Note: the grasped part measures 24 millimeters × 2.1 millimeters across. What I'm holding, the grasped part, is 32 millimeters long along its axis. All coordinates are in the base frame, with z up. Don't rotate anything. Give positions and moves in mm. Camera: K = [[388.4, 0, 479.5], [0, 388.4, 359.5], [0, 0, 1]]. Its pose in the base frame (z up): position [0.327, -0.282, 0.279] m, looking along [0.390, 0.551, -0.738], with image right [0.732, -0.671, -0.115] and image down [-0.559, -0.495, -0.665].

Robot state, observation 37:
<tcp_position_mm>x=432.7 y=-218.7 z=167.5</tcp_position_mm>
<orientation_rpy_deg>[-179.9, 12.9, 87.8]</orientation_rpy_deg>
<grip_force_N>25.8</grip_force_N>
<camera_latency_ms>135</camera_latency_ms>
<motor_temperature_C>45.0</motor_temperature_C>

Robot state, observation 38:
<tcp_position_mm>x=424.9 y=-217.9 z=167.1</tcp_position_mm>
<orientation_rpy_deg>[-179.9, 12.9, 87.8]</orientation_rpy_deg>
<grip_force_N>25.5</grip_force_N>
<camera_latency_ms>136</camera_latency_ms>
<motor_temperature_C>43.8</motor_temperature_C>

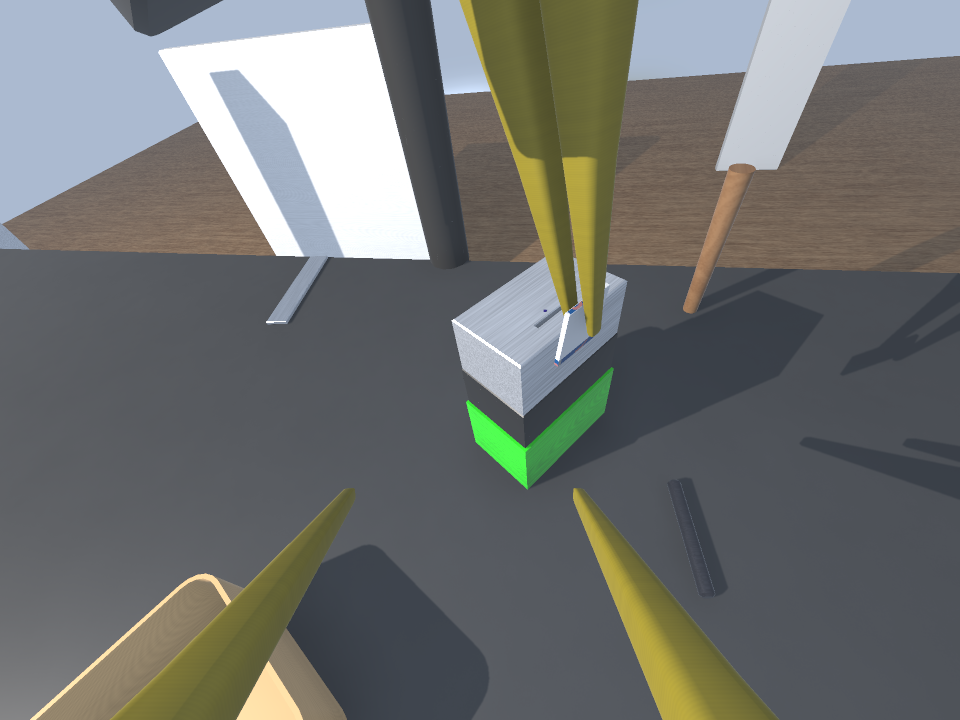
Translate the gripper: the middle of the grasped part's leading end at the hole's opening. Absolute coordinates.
x=450.1 y=-183.9 z=151.7

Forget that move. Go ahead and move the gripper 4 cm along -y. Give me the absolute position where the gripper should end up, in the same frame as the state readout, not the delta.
x=424.9 y=-257.9 z=167.1

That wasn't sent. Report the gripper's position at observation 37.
x=432.7 y=-218.7 z=167.5
